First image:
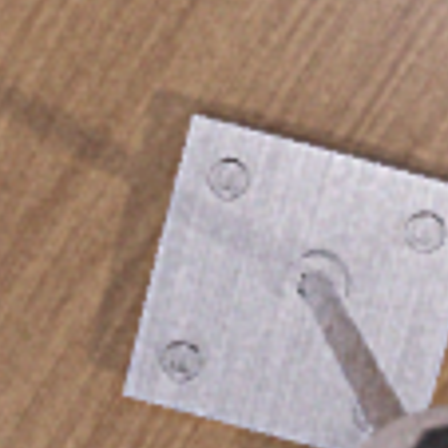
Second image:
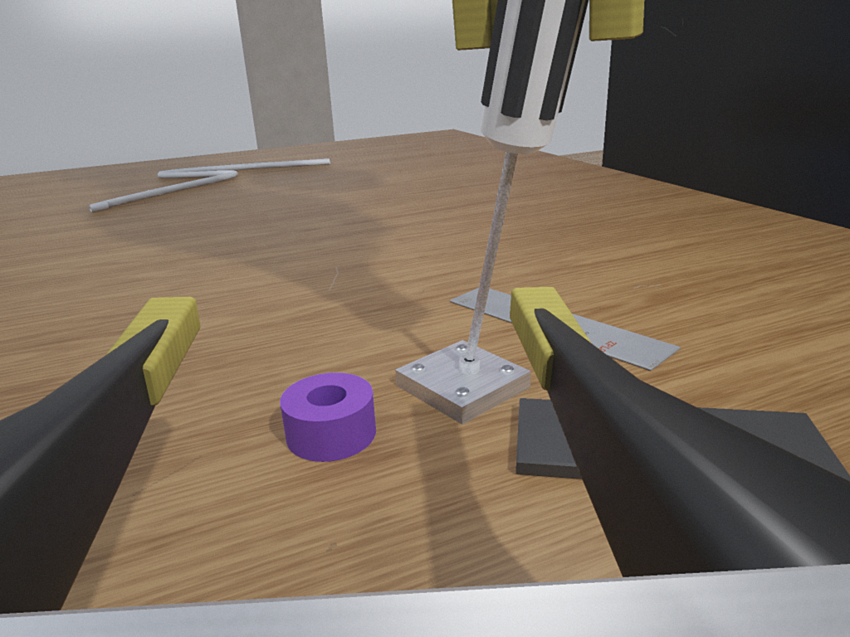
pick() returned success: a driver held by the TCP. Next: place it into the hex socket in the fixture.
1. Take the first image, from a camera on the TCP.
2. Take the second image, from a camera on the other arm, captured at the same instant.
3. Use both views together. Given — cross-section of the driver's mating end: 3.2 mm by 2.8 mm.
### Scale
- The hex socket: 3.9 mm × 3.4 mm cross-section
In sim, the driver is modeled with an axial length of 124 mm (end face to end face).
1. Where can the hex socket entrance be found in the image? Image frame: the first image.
(315, 287)
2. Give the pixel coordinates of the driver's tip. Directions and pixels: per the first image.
(315, 285)
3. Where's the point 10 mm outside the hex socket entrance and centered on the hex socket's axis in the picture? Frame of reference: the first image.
(304, 305)
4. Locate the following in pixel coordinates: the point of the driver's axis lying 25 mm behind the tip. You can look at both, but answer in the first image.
(349, 347)
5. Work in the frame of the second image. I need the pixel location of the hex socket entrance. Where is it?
(469, 359)
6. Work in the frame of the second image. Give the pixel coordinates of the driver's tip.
(469, 357)
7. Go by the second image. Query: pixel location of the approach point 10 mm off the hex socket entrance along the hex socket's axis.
(468, 332)
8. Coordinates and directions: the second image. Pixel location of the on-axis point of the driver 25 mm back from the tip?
(482, 294)
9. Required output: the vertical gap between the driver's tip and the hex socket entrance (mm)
0.5
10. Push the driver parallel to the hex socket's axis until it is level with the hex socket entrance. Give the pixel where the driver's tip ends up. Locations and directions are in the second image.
(469, 359)
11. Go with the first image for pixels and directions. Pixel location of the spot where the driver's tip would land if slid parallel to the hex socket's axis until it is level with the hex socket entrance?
(315, 284)
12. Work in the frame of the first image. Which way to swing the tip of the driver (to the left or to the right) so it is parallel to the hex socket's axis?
right
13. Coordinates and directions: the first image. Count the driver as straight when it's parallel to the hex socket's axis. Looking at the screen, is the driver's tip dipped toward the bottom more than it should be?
No
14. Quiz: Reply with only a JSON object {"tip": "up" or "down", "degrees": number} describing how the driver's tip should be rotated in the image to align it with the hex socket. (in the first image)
{"tip": "down", "degrees": 4}
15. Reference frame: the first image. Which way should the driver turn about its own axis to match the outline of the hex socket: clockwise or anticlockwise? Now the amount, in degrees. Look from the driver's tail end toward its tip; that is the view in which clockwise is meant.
Unclear from this view: probably between 43° clockwise and 13° clockwise. A closer look or another angle would help.
